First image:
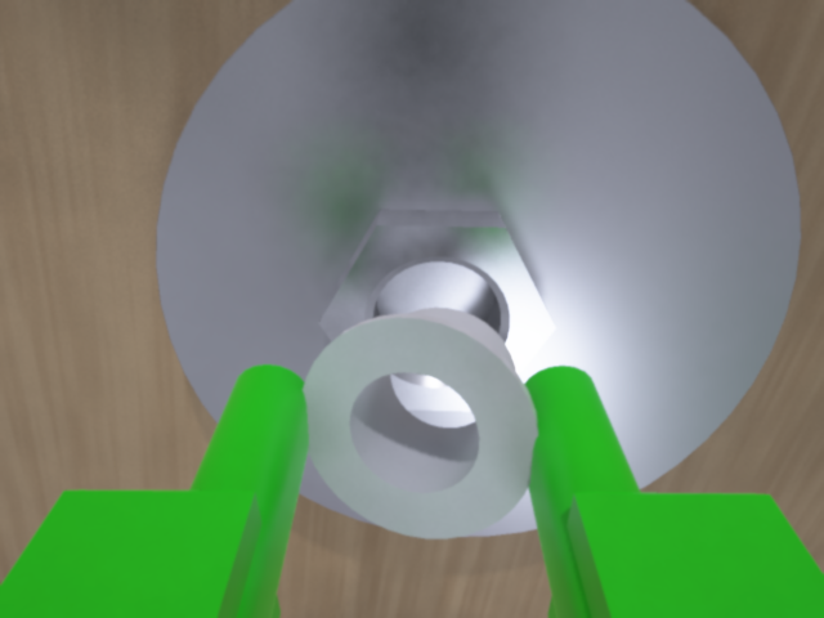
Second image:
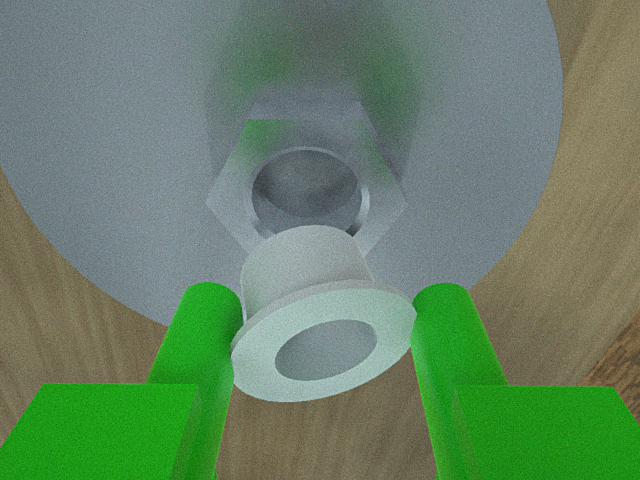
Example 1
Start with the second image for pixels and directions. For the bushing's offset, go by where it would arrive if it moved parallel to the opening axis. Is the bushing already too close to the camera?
No
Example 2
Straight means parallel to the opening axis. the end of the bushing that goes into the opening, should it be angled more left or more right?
right
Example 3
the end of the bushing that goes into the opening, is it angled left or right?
left
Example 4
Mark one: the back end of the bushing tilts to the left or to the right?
right
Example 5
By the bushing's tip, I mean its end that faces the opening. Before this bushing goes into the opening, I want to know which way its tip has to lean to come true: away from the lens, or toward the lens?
Away from the lens
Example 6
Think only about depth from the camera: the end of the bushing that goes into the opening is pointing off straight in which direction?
Toward the camera
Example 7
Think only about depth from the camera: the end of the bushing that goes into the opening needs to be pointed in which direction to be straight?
Away from the camera
